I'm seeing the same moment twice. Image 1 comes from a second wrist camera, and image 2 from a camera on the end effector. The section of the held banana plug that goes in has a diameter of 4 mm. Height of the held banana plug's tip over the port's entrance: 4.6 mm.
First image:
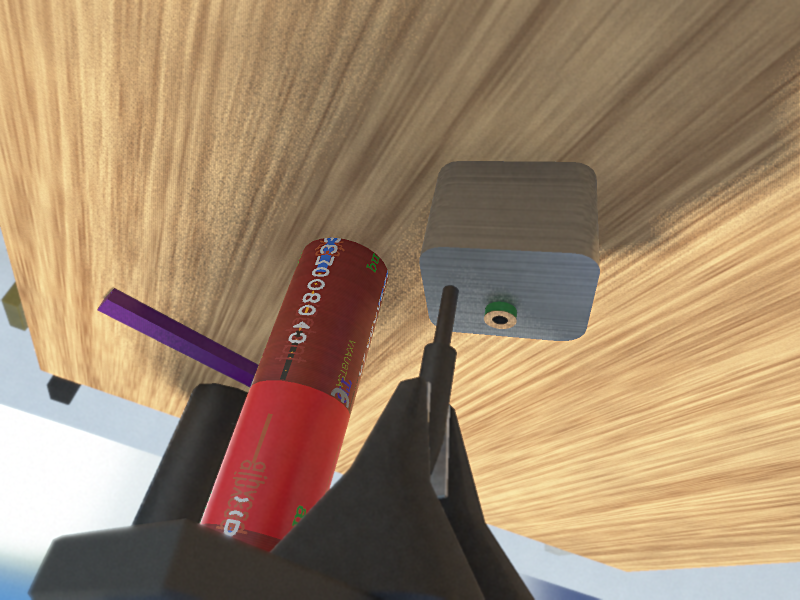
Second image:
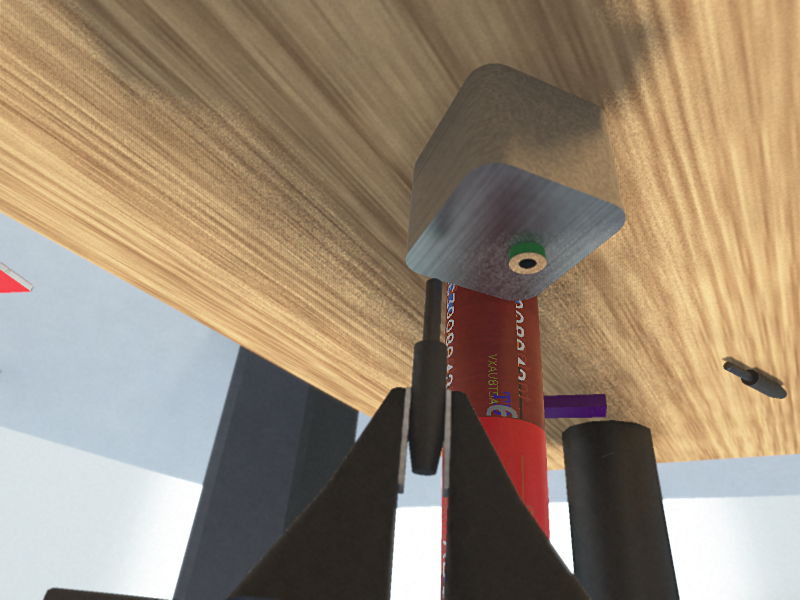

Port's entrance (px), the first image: x=500, y=320
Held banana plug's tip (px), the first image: x=451, y=288
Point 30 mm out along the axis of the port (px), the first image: x=489, y=422
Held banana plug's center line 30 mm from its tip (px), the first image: x=432, y=399
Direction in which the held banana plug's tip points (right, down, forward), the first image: [0.20, -0.79, 0.58]
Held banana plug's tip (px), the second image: x=434, y=281
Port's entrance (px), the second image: x=527, y=263
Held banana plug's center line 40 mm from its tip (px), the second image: x=425, y=444
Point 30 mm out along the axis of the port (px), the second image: x=534, y=379
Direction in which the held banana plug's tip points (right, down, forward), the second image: [0.08, -0.84, 0.54]
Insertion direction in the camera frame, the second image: [0.08, -0.84, 0.54]
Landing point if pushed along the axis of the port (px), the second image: x=435, y=265
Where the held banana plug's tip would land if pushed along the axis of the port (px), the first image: x=453, y=273

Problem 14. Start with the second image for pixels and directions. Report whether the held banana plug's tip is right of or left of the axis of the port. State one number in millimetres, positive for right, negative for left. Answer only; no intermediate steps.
-22.4

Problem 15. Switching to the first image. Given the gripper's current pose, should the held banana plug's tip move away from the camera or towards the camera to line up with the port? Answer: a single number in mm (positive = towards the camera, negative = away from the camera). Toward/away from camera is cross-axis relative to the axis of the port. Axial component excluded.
-17.8
